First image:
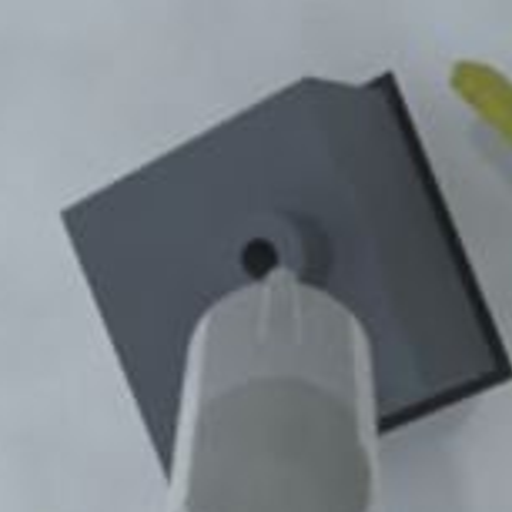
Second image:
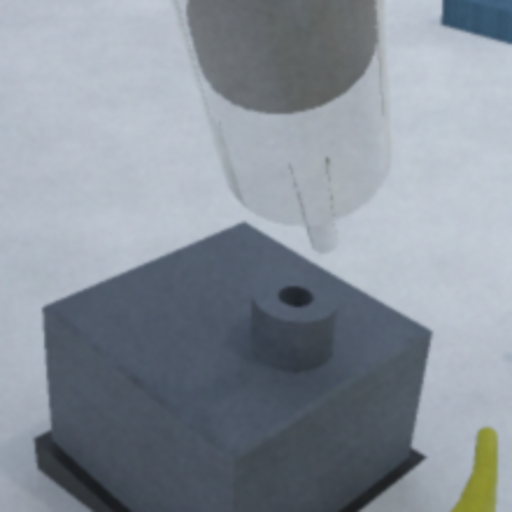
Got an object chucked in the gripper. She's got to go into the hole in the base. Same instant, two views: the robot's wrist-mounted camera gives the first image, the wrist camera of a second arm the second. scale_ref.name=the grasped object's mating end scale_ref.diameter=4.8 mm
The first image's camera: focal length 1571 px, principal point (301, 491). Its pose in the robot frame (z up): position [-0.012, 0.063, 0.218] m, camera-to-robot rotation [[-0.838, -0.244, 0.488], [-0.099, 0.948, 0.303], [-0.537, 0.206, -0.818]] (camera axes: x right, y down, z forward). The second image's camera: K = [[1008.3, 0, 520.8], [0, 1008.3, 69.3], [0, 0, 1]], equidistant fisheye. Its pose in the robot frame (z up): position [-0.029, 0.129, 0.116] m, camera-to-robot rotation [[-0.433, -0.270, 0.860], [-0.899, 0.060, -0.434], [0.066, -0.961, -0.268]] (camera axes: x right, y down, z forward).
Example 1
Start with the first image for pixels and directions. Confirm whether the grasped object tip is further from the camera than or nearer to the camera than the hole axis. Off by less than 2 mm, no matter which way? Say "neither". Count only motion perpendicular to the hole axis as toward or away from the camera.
Nearer
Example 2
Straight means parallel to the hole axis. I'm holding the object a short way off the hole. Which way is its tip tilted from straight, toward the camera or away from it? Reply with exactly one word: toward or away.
away
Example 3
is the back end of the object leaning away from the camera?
no
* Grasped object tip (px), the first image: (281, 281)
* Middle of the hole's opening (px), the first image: (259, 258)
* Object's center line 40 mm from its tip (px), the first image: (277, 445)
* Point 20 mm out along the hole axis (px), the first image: (188, 262)
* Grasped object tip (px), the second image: (324, 240)
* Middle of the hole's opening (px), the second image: (295, 296)
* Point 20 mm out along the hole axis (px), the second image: (308, 181)
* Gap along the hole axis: 17.4 mm
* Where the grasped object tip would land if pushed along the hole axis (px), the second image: (312, 343)
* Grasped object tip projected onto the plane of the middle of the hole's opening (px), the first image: (337, 276)
